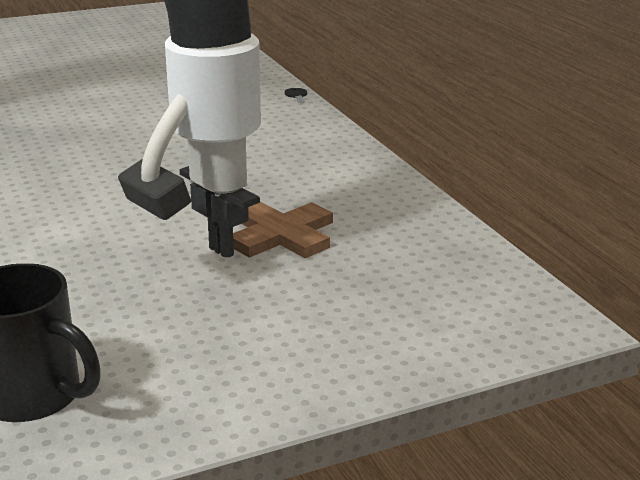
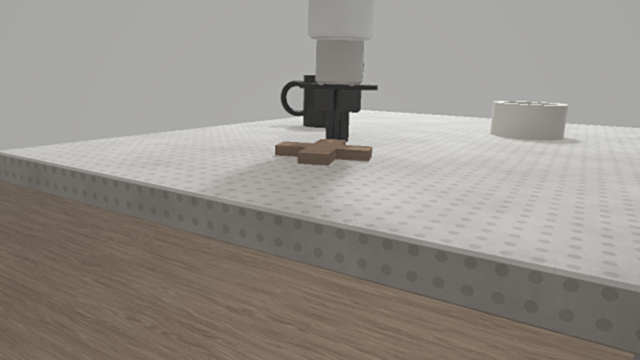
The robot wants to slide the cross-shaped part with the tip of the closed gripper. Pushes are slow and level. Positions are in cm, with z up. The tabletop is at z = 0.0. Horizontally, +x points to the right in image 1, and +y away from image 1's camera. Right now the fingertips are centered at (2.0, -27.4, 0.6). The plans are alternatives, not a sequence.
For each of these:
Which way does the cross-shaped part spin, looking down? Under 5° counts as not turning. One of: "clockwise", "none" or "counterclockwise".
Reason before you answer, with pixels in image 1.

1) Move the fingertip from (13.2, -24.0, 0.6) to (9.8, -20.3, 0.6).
Center of mass: (281, 228)
Path: (351, 234) to (312, 214)
Looking along the push, its line passes 3.8 cm right of the center of mass.
Pushing on the right turns it counterclockwise.
Answer: counterclockwise

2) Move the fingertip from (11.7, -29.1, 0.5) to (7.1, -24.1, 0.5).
Center of mass: (281, 228)
Path: (335, 263) to (282, 235)
Looking along the push, its line passes 0.7 cm left of the center of mass.
Pushing on the left turns it clockwise.
Answer: clockwise
